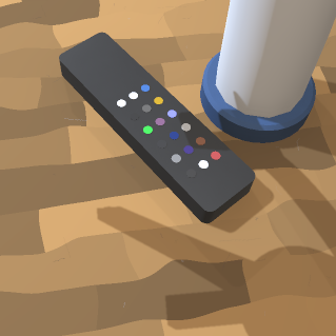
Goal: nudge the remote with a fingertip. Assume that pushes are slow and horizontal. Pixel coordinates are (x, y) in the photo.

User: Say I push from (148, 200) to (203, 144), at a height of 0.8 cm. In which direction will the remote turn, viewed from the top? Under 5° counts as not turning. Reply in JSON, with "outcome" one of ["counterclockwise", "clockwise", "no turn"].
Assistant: {"outcome": "counterclockwise"}
